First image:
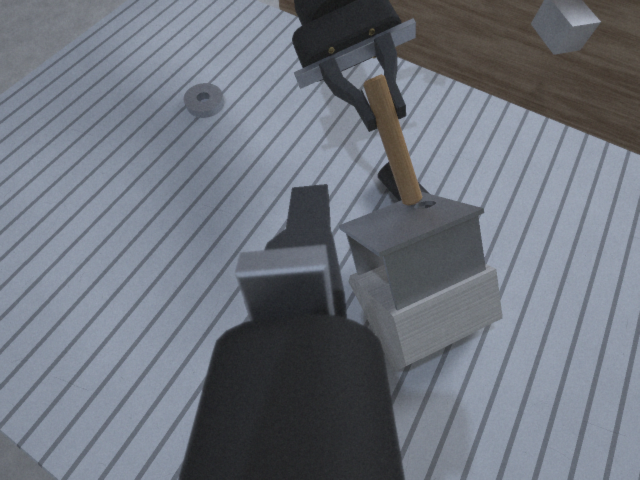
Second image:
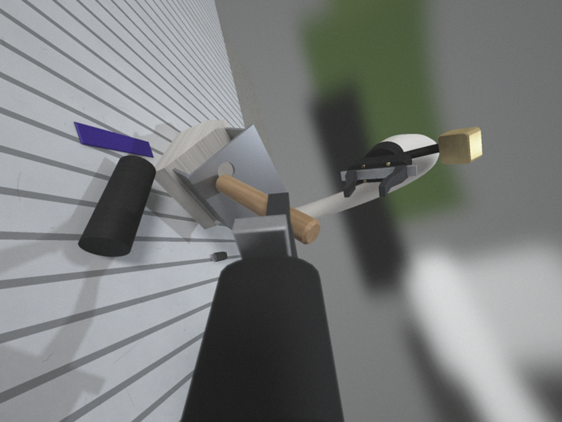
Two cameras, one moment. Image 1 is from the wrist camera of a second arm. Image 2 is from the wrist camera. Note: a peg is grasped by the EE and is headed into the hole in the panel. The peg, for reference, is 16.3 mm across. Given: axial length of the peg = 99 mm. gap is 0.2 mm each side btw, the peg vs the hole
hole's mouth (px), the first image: (424, 204)
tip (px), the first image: (413, 201)
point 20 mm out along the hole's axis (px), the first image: (420, 180)
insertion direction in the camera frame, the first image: [0.29, 0.89, 0.35]
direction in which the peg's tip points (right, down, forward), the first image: [0.38, 0.86, 0.35]
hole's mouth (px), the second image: (226, 171)
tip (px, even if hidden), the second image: (223, 182)
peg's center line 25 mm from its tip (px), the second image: (239, 192)
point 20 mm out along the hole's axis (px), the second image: (239, 175)
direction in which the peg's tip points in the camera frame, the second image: [-0.69, -0.37, 0.62]
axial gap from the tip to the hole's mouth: 2.5 mm
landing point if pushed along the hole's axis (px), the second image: (221, 182)
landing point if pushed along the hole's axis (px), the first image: (413, 204)

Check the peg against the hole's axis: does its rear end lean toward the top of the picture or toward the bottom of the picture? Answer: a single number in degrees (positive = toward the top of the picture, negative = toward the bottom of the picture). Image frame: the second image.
-4

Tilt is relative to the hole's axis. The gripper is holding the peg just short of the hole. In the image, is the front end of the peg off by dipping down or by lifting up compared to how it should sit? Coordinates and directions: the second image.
up

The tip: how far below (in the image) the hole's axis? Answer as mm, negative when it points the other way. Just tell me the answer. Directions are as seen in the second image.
10.2

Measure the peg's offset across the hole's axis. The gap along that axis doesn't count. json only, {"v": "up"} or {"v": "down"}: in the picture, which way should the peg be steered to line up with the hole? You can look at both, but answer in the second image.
{"v": "up"}

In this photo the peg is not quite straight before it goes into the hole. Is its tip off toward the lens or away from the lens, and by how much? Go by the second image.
Toward the lens, 4°

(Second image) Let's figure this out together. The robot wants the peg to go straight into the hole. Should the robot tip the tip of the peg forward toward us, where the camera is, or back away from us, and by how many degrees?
Back away from us, 4 degrees.

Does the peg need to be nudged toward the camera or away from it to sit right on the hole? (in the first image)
Toward it

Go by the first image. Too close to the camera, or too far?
Too far.

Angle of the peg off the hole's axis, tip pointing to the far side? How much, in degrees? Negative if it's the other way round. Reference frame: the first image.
1

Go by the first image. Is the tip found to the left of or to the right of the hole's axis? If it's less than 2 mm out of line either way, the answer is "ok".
left

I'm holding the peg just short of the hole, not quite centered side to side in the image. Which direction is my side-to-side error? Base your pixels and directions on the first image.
Leftward.
